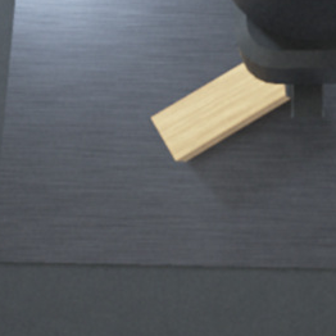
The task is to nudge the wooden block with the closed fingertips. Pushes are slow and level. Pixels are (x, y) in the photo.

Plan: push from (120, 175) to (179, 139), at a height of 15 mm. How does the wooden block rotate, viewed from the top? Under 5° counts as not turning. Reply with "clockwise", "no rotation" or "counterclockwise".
no rotation
